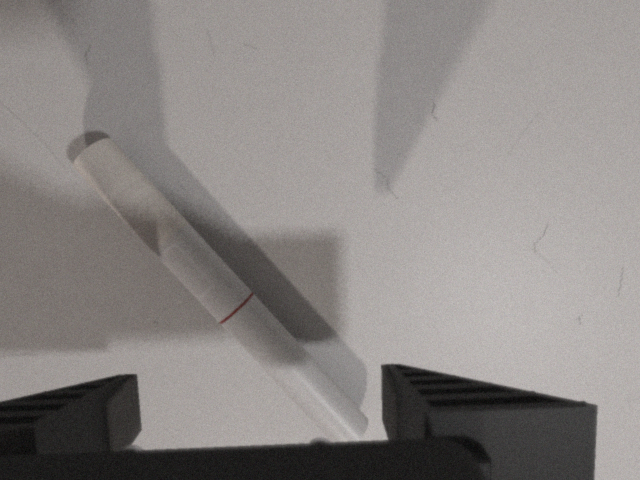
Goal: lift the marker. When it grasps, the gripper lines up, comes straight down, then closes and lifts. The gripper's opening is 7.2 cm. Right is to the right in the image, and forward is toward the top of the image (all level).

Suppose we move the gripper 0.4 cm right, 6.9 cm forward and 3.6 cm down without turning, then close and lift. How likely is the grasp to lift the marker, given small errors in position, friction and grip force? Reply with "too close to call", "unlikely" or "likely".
unlikely

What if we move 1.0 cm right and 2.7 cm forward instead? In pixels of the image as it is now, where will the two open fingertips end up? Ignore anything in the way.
(169, 312) and (415, 304)

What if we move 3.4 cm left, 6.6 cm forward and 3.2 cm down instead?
(68, 179) and (275, 172)

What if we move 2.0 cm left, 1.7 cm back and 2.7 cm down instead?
(112, 413) and (312, 405)

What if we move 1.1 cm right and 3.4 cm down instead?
(204, 357) and (396, 350)

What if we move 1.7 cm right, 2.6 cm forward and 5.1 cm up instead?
(121, 398) and (522, 383)
